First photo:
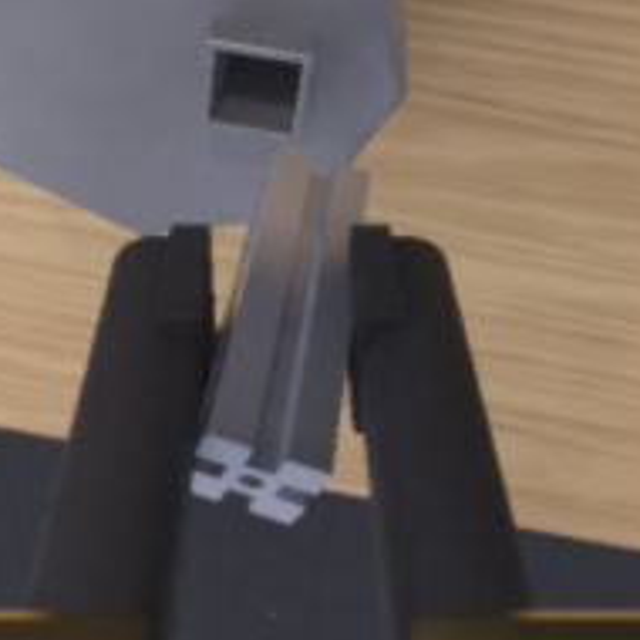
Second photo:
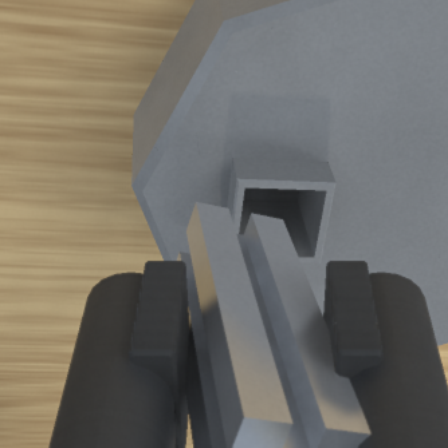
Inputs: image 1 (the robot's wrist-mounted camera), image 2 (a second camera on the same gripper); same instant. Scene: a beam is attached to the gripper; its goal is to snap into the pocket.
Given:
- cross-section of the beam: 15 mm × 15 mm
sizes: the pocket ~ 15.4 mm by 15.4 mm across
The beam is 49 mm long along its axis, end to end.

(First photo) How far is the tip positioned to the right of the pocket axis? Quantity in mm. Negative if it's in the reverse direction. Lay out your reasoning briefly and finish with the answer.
Tip at (310, 186), pocket at (254, 93)
Gap along the axis ≈ 15.9 mm
Pushed straight in, it lands at (318, 128)
Its miss has a component of 69.7 px right
Scale that way ≈ 5.61 px/mm
Offset = 69.7 / 5.61 = 12.4 mm
Answer: 12.4

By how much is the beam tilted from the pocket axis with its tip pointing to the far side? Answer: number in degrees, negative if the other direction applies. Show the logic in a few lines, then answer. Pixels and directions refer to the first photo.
If it were straight, the beam would be seen about 41° from end-on
It's seen about 46° from end-on
Its tail end leans 46 - 41 = 5° to the far side, so its tip points to the near side
Answer: -5

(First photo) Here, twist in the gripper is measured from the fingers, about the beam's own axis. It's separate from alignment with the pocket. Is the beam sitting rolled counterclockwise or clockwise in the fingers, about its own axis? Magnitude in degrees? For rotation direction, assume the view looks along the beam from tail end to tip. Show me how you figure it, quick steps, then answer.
Across its tip, its midline runs from (267, 170) to (353, 201)
Square in the fingers, that would run from (265, 180) to (356, 191)
So it's rolled about 18° clockwise
Answer: clockwise, 18 degrees

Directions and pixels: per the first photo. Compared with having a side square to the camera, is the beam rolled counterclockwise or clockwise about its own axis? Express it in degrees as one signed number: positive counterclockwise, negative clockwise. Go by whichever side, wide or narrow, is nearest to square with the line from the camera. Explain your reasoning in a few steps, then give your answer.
Across its tip, its midline runs from (267, 170) to (353, 201)
Square to the camera, that would run from (265, 176) to (355, 195)
So it's rolled about 12° clockwise
Answer: -12

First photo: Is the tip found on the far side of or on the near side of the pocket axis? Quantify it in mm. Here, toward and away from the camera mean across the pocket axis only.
far side, 4.9 mm

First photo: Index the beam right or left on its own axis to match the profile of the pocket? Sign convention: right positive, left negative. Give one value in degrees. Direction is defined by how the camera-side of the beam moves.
-12

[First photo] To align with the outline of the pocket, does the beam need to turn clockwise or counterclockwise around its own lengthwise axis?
counterclockwise

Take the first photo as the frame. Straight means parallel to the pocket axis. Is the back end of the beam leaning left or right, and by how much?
Left, 2°

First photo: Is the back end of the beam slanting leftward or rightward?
It slants leftward.

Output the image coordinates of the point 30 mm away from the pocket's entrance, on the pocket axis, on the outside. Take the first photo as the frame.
(224, 207)

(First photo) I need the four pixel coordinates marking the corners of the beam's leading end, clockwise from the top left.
(281, 139), (370, 172), (337, 228), (254, 199)

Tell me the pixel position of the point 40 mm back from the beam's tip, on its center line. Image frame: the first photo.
(264, 413)

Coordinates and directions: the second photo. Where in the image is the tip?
(226, 249)

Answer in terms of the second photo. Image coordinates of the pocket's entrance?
(280, 223)

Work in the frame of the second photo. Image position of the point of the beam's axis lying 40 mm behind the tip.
(272, 422)

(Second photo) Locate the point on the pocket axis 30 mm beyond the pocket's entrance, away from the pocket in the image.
(308, 333)

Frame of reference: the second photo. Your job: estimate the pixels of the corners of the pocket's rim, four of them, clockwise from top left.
(244, 187), (326, 190), (314, 257), (235, 255)

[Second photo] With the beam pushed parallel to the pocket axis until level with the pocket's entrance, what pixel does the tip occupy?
(218, 197)

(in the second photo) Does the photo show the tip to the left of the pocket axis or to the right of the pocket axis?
left

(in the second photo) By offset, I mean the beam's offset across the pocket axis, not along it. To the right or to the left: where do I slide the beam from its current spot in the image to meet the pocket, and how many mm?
To the right, 10.3 mm
